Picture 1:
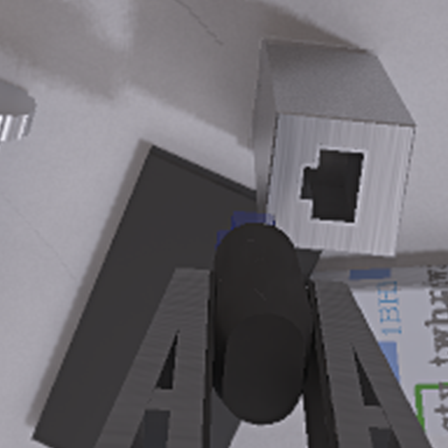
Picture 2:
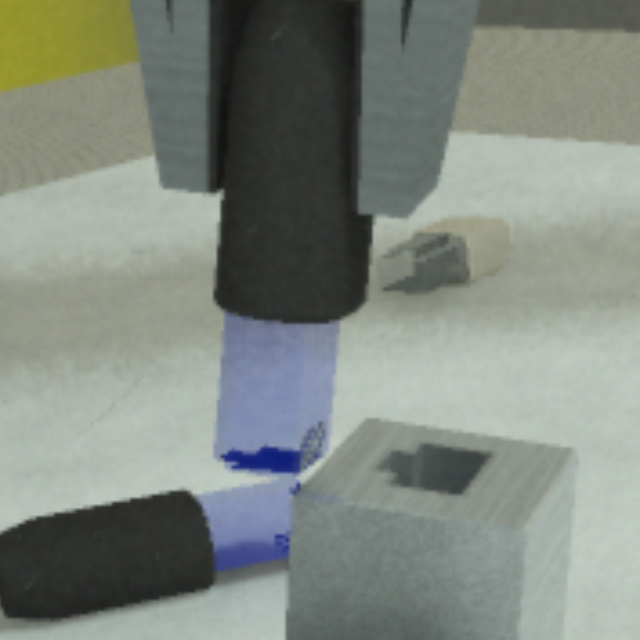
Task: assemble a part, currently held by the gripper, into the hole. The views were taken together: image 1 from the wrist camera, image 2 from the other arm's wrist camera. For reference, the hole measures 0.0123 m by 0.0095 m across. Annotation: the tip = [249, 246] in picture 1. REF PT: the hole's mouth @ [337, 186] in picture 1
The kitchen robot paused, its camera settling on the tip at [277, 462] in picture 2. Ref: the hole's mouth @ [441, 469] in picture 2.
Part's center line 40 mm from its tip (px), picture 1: [262, 356]
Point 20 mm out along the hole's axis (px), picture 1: [352, 240]
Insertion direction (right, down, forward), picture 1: [-0.01, -0.23, 0.97]
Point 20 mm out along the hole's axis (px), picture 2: [454, 272]
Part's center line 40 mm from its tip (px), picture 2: [314, 37]
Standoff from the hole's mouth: 2 mm
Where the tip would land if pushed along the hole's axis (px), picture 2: [275, 486]
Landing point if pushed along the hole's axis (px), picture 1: [249, 240]
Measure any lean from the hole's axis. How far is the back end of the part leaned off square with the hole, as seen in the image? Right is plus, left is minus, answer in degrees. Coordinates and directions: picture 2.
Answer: 2°
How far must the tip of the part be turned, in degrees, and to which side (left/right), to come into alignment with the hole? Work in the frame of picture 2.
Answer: 2 degrees, right
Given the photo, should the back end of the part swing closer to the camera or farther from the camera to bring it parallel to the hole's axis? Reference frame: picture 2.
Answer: Closer
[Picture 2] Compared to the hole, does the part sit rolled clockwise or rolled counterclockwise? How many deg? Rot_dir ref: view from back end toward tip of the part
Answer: Counterclockwise, 1 degree
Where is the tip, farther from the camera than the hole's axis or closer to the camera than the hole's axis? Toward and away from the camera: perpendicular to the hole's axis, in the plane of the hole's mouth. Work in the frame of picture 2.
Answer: Closer
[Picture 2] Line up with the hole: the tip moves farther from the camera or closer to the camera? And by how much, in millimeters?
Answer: Farther, 7 mm
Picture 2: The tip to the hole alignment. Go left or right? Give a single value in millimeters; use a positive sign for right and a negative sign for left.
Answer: 16
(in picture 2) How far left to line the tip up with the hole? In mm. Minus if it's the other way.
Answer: -16
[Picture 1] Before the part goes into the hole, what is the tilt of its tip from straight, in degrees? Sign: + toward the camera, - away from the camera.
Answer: -7°
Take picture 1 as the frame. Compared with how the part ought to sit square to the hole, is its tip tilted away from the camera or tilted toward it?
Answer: Away from the camera
